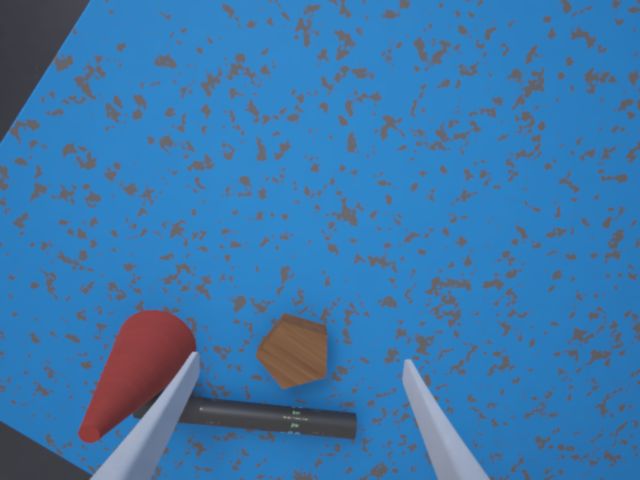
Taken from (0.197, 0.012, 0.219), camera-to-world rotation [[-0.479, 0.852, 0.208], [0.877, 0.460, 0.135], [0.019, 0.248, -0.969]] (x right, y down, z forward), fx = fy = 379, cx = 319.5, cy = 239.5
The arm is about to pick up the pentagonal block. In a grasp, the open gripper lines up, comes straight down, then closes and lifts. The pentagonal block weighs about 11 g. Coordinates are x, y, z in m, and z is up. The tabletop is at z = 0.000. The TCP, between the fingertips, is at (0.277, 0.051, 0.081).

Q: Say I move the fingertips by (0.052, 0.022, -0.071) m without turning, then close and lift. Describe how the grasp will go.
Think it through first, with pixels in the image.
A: Open fingertips: (229, 378) and (363, 382)
Their height above the table: 0.009 m
Way in: clear.
The fingers overlap it by 0.004 m from their tips.
They meet a corner or a slope.
That's too steep for friction to hold.
Answer: It slips out as the fingers close.
